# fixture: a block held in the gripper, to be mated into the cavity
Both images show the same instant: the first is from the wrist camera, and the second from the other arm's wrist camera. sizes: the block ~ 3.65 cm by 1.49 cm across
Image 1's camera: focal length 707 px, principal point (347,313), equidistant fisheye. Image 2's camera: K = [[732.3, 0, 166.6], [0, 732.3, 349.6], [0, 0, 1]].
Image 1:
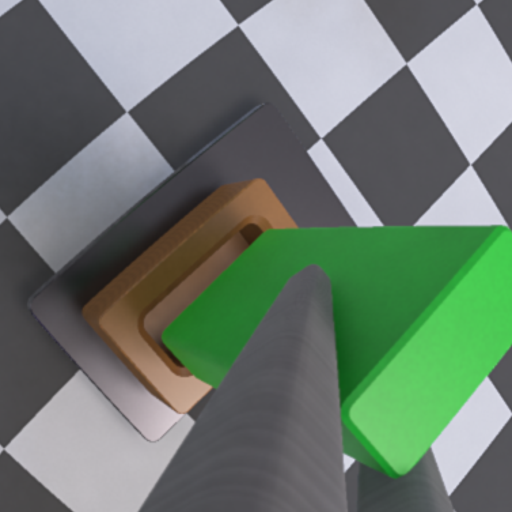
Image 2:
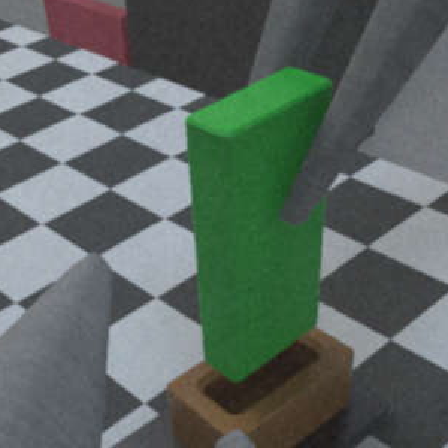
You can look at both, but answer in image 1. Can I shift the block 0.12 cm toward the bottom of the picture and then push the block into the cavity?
No. That move goes the wrong way. Move the block 0.12 cm toward the top of the picture. Then push it straight in.
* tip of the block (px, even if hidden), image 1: (235,303)
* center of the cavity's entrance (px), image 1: (220,294)
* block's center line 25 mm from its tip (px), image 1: (283,313)
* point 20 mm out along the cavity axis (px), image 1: (254,301)
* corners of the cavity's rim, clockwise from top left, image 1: (140,323), (256,218), (294,269), (184,373)
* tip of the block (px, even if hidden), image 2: (261,342)
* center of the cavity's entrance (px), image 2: (261,368)
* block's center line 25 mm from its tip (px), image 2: (261,276)
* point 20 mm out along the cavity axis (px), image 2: (261,319)
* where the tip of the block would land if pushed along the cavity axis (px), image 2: (261,365)
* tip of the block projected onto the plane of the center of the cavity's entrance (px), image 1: (219,299)
